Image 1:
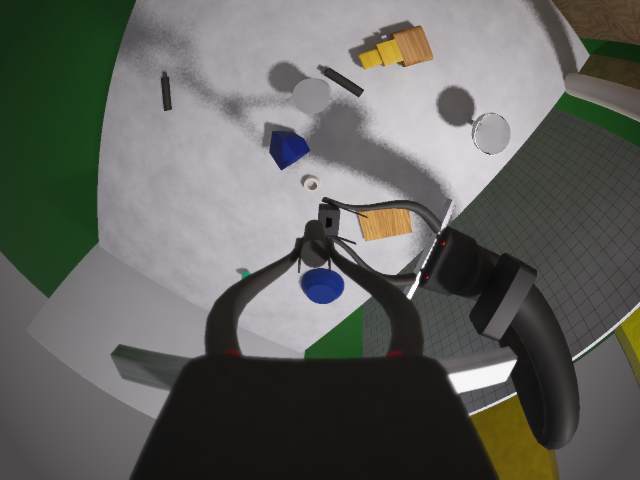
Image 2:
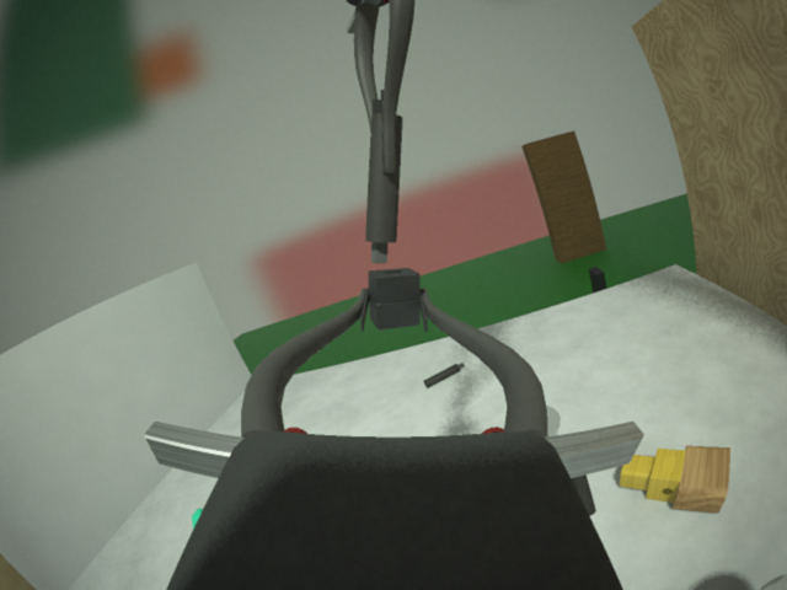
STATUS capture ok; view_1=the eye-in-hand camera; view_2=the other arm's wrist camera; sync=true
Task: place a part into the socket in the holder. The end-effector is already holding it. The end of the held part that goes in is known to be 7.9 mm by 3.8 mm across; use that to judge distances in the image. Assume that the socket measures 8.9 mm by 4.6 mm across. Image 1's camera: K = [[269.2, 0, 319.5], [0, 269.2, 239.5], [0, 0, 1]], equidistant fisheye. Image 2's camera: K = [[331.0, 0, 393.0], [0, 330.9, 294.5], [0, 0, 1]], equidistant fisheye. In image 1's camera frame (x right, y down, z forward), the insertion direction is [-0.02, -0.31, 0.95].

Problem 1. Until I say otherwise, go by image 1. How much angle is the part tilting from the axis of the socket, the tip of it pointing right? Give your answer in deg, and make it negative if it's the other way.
0
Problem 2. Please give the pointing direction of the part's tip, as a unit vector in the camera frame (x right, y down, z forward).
[-0.02, -0.24, 0.97]
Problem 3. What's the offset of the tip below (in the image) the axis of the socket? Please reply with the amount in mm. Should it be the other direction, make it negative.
2.5
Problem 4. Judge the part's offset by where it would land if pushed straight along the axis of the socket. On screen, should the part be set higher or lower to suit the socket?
higher
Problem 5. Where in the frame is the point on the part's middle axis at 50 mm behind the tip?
x=314, y=243
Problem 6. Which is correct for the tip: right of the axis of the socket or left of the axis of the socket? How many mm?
left, 11.1 mm
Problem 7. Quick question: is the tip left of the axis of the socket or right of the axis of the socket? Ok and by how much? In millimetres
left, 11.1 mm
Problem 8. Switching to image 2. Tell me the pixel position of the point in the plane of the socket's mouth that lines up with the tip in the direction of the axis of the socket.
x=380, y=268
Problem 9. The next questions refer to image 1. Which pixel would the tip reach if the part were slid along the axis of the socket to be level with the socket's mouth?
x=314, y=225
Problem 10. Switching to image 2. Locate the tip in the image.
x=380, y=262
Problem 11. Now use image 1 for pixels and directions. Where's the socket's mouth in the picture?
x=328, y=222
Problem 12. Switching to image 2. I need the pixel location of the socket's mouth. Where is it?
x=393, y=272
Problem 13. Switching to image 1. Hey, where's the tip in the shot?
x=314, y=226
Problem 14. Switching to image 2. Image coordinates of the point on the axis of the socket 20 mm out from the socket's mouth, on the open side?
x=392, y=227
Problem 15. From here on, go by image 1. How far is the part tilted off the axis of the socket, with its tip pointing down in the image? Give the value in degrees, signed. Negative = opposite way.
4
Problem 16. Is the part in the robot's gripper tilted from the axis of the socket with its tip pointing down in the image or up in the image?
down
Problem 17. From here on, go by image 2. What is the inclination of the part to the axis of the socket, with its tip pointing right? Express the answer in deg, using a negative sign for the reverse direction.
-4
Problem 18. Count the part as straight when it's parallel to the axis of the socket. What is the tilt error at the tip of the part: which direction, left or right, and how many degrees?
Left, 4°
